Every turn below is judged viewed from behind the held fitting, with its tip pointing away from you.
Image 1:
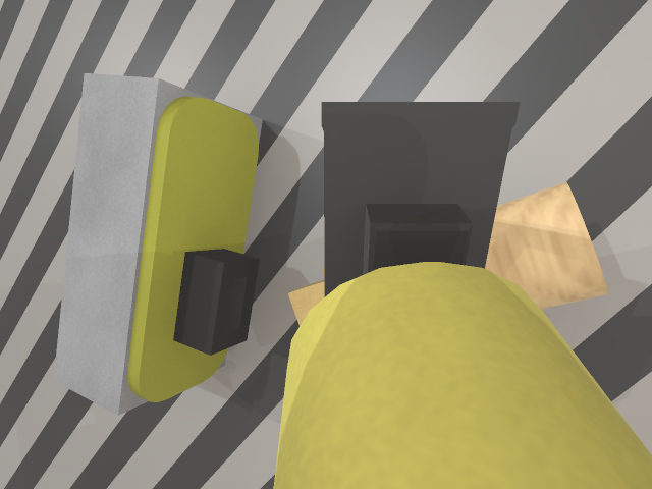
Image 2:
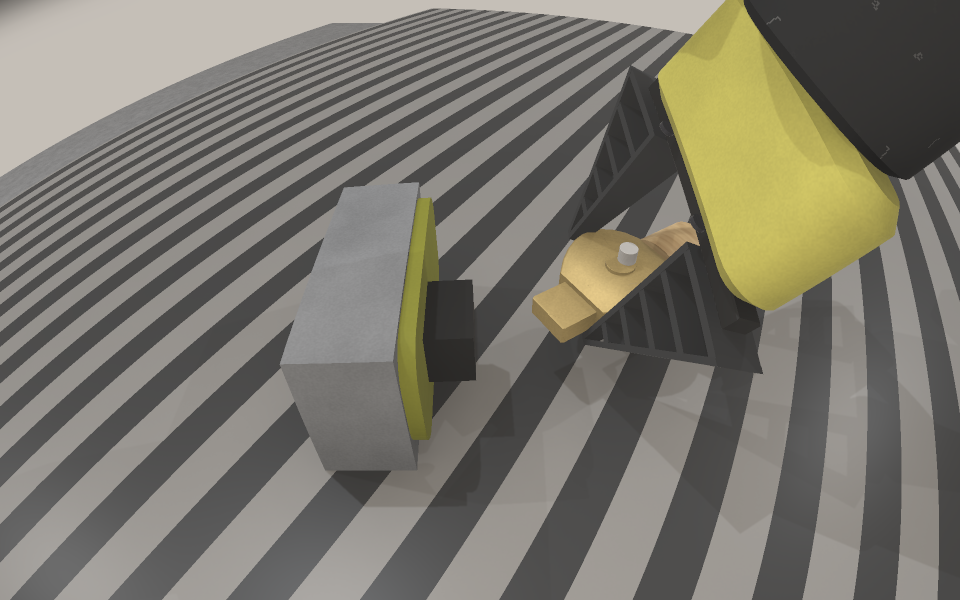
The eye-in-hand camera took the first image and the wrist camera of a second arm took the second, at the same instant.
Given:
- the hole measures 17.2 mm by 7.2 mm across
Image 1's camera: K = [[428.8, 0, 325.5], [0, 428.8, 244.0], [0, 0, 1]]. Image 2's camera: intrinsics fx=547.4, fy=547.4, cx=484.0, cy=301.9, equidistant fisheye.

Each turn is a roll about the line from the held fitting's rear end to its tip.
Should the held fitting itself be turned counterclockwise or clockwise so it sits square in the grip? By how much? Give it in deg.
counterclockwise, 19°

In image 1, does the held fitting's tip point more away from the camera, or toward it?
away
